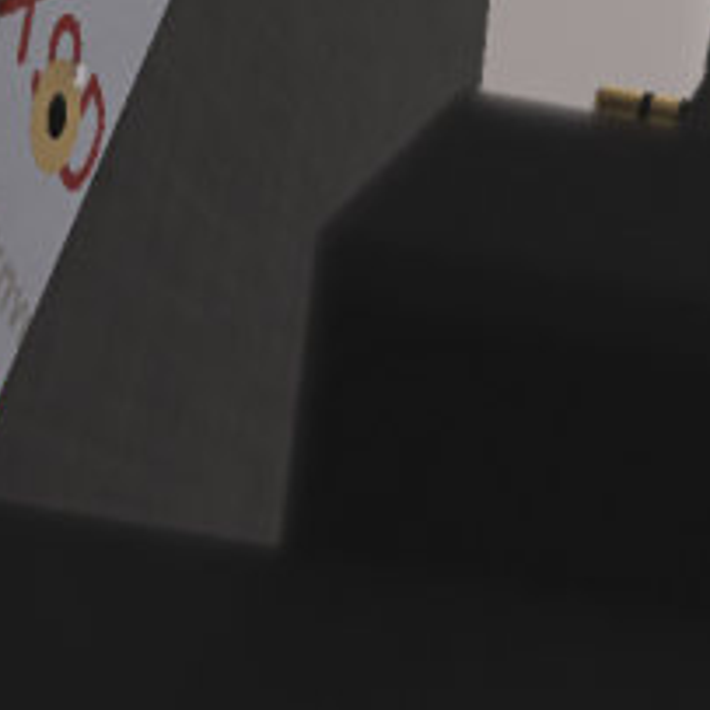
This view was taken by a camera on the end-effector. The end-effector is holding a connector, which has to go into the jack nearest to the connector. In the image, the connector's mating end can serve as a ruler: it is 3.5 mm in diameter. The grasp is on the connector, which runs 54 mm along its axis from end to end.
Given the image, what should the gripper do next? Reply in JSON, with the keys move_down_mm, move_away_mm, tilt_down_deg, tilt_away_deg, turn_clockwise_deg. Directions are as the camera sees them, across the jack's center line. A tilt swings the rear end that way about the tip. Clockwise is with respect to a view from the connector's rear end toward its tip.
{"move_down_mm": 0.8, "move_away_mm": -1.6, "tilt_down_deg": -11, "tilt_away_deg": 7, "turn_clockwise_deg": 0}

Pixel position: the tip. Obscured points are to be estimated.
(596, 102)

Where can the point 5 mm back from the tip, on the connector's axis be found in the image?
(649, 112)

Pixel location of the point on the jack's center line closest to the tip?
(594, 110)

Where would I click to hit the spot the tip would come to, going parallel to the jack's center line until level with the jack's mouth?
(65, 106)
